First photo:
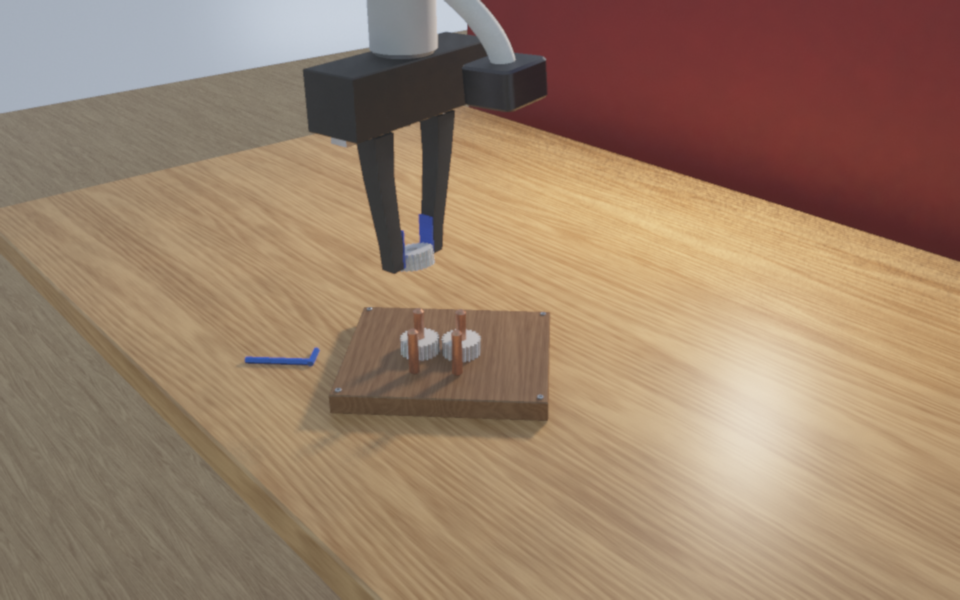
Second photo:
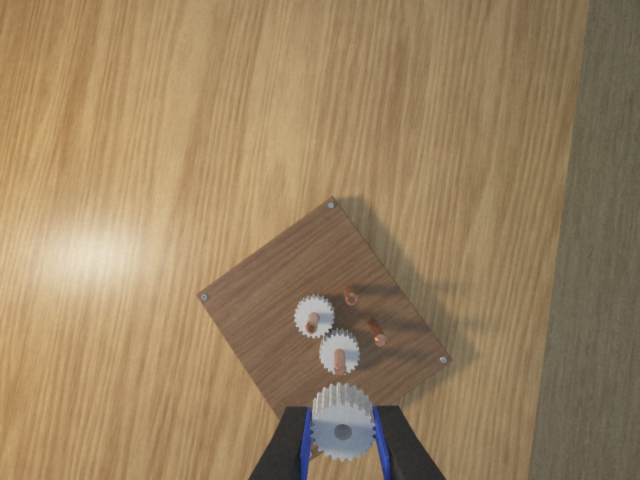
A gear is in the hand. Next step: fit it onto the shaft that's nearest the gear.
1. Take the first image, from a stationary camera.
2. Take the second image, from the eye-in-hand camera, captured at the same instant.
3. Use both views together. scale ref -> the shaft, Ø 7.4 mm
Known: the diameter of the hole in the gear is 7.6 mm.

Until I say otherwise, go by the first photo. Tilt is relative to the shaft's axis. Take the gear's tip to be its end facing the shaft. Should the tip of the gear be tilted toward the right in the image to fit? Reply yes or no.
no
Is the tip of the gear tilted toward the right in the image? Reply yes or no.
yes
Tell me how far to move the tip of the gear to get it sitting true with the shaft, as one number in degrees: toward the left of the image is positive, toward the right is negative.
7°
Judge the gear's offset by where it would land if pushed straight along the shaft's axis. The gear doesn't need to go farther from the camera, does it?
No, it doesn't.
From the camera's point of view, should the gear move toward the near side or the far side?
Toward the near side.
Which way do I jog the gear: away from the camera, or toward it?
toward
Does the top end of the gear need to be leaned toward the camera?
Yes
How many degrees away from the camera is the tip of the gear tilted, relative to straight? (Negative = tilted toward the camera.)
-7°
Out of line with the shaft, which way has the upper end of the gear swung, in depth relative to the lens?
Away from the lens
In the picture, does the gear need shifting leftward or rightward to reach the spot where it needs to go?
It needs shifting rightward.
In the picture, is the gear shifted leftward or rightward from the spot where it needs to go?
It's shifted leftward.
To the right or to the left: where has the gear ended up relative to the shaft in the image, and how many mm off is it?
To the left, 0.9 mm
